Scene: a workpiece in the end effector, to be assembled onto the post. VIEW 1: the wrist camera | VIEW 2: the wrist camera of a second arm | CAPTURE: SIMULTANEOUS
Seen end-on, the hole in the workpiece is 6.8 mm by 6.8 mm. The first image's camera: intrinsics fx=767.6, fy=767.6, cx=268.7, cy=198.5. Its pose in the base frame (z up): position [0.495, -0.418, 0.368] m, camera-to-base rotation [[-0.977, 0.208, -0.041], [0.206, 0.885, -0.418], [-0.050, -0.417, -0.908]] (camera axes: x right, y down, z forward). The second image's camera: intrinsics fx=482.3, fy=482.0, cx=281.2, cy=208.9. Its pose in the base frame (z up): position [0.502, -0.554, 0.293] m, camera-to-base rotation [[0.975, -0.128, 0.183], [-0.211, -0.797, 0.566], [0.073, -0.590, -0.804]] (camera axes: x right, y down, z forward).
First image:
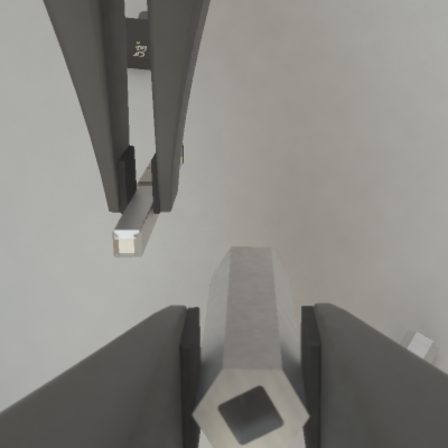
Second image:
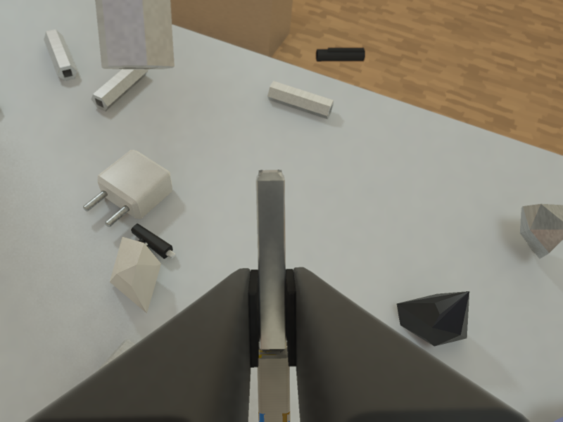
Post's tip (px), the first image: (126, 245)
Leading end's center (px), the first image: (250, 278)
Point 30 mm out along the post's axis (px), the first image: (101, 298)
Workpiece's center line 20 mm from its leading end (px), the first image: (250, 321)
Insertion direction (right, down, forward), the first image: [-0.03, -0.26, 0.97]
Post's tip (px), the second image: (270, 171)
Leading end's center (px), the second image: (138, 68)
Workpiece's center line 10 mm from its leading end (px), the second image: (134, 17)
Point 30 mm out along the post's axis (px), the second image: (267, 27)
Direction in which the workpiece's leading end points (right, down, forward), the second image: [0.01, 0.97, 0.25]
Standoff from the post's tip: 0.022 m
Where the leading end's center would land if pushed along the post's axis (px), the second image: (146, 173)
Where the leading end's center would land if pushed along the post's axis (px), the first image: (250, 242)

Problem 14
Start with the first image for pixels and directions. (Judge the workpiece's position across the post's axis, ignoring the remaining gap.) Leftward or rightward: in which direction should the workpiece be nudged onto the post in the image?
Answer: Leftward

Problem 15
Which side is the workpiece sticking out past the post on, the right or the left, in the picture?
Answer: right

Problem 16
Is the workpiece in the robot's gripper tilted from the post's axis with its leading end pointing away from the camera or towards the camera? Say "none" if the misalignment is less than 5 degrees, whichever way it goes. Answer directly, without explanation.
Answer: none

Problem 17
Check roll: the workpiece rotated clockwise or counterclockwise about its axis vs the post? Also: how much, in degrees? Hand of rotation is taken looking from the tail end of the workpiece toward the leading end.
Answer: Counterclockwise, 28 degrees

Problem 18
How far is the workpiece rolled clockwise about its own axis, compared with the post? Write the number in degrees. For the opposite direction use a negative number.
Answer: -28

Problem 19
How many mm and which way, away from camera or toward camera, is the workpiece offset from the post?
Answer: 7 mm toward the camera.
